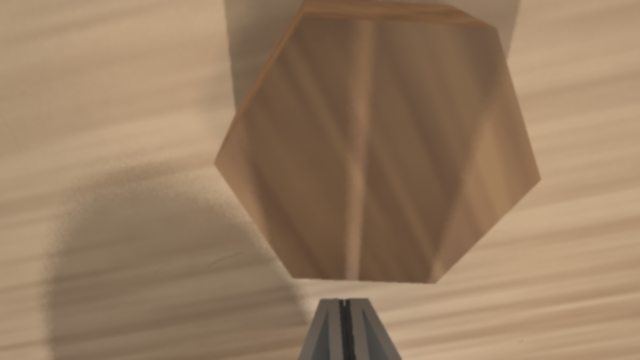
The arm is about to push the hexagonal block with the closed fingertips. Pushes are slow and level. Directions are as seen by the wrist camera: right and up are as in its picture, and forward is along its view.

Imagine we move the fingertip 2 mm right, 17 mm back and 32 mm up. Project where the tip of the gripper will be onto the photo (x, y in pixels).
(361, 183)

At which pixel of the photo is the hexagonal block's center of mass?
(371, 142)

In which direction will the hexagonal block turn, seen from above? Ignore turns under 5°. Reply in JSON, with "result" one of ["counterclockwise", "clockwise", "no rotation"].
{"result": "no rotation"}
